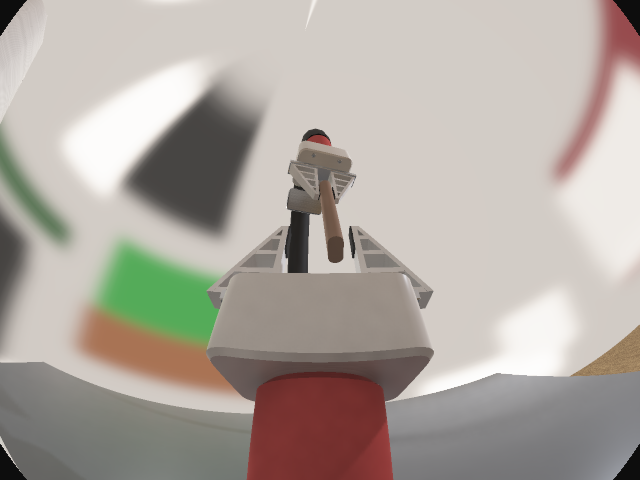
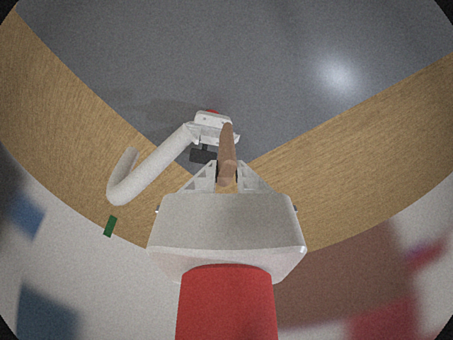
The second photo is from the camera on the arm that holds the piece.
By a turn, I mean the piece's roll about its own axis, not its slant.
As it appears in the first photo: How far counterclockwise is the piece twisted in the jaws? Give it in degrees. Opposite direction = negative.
18

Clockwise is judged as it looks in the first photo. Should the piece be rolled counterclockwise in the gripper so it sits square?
no
